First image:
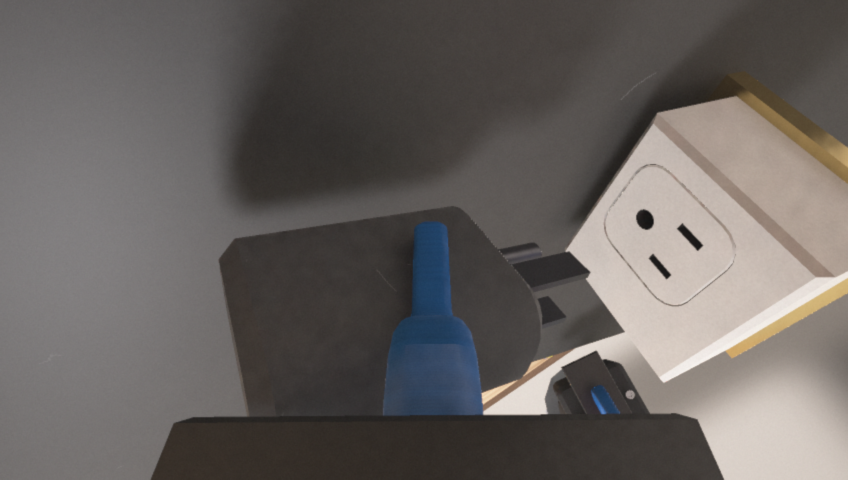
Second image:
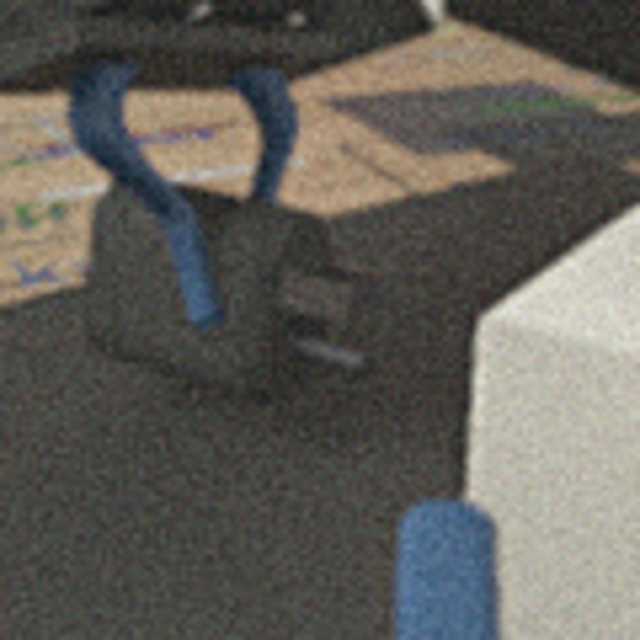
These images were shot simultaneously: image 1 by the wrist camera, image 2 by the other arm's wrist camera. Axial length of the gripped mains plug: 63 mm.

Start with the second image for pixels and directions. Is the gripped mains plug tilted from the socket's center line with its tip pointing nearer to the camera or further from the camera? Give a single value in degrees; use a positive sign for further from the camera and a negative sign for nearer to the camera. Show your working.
Tip at [371, 331]
50 mm back along its center line: [164, 273]
If it were straight, that would be at [144, 273]
The difference has a component of 17.3 px further from the camera
At about 3.1 px/mm, that's 17.3 / 3.1 = 5.6 mm
Its rear end leans asin(5.6 / 50) = 6° that way, so its tip points nearer to the camera
Answer: -6
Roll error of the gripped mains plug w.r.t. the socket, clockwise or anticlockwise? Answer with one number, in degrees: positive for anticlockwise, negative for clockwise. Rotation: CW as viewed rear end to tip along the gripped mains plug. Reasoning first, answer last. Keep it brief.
Across its tip, its midline runs from [365, 377] to [378, 285]
Matched to the socket, that would run from [372, 375] to [371, 286]
So it's rolled about 12° anticlockwise
Answer: +12
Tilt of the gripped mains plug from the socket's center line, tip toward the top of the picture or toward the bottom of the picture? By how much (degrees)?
1° down
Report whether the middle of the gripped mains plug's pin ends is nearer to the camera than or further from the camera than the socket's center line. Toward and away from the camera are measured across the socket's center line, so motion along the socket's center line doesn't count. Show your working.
The second image: tip at [371, 331], socket at [561, 408]
The first image: tip at [552, 270], socket at [660, 236]
Let g be the gap along the axis, d the offset away from the second image's camera, and s the offset downward in the second image
s ≈ -4.1 mm
In the second image it looks 34.8 mm out along the axis: 0.95 g - 0.33 d = 34.8
In the first image it looks -0.9 mm across the axis (down is positive): -0.76 d - 0.65 s = -0.9
Solving: g = 38.3 mm, d = 4.7 mm
Answer: Further
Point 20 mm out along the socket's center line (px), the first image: [600, 257]
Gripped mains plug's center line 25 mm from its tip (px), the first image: [449, 295]
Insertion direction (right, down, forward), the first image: [0.90, -0.25, 0.36]
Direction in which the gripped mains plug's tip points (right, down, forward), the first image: [0.89, -0.16, 0.43]
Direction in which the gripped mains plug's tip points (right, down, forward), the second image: [0.82, 0.28, -0.50]
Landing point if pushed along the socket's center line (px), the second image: [577, 386]
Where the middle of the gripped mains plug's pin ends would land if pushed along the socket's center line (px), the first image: [678, 226]
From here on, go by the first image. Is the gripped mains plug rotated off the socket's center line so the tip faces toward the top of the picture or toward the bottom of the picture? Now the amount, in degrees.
4° down
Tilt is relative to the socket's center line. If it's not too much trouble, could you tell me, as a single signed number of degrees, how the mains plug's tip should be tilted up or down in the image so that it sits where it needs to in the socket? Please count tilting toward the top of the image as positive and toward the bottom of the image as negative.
+4°
